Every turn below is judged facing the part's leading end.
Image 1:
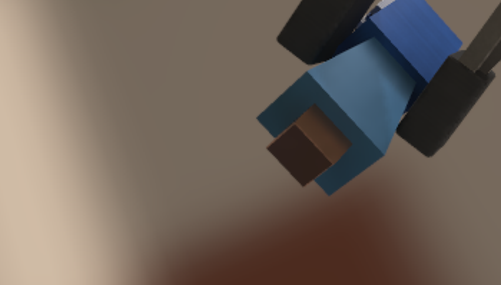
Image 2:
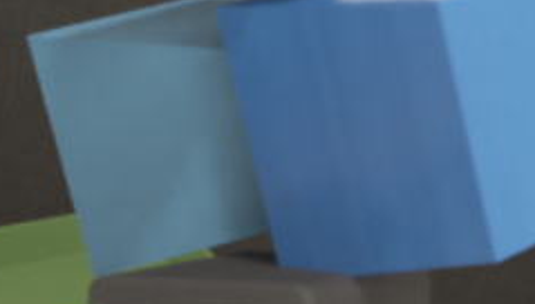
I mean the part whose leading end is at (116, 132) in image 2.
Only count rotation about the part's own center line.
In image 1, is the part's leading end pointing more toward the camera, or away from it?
Toward
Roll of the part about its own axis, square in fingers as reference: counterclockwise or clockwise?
Clockwise
